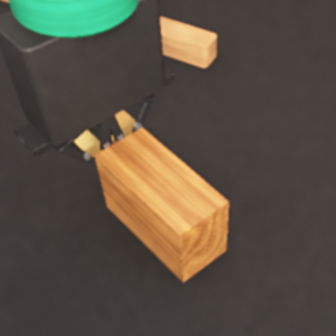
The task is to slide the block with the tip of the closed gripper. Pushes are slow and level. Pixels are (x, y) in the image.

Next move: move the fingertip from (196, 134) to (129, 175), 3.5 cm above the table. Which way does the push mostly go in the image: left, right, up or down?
left

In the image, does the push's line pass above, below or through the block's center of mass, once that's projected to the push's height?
Above it

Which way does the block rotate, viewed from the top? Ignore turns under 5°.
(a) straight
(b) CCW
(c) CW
b
